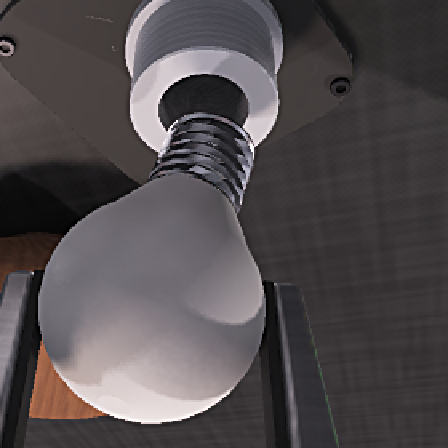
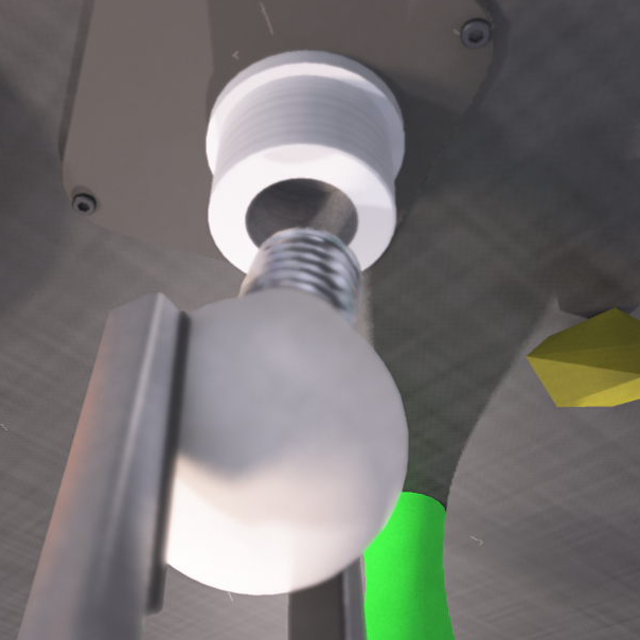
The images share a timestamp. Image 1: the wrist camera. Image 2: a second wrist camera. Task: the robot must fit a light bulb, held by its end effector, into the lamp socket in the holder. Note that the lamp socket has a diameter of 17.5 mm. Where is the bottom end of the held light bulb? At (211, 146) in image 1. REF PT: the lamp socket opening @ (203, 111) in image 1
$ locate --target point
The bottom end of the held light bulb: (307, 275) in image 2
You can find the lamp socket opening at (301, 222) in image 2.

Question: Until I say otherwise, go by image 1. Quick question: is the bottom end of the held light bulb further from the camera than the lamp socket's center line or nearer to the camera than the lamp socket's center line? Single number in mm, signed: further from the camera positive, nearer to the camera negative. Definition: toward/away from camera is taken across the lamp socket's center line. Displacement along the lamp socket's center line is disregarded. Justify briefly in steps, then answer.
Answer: Image 1: leading end at (211, 146), lamp socket at (203, 111)
Image 2: leading end at (307, 275), lamp socket at (301, 222)
Let g be the gap along the axis, d the offset away from image 1's camera, and s the offset to the right in image 1
s ≈ 1.5 mm
In image 1 it looks 6.3 mm out along the axis: 0.64 g + 0.77 d - 0.01 s = 6.3
In image 2 it looks 1.2 mm across the axis (right is positive): -0.81 d + 0.58 s = 1.2
Solving: g = 10.4 mm, d = -0.4 mm
Answer: -0.4

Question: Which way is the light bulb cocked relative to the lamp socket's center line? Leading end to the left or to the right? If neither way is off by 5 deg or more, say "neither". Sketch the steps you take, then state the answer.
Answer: Leading end at (211, 146)
50 mm back along its center line: (125, 377)
If it were straight, that would be at (213, 391)
The difference has a component of 88.6 px to the left
At about 7.11 px/mm, that's 88.6 / 7.11 = 12.5 mm
Its back end leans asin(12.5 / 50) = 14° that way, so its leading end points to the right
Answer: Right

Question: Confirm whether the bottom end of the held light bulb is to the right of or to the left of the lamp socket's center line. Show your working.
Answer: Leading end at (211, 146), lamp socket at (203, 111)
Gap along the axis ≈ 10.4 mm
Pushed straight in, it lands at (211, 109)
Its miss has a component of 8.0 px to the right
Scale that way ≈ 5.21 px/mm
Offset = 8.0 / 5.21 = 1.5 mm
Answer: Right

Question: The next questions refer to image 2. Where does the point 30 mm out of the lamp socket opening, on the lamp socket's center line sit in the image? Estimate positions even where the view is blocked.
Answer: (294, 372)

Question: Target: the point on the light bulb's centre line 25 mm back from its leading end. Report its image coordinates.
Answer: (277, 377)

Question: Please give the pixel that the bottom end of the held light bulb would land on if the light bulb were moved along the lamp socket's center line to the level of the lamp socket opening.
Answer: (308, 228)
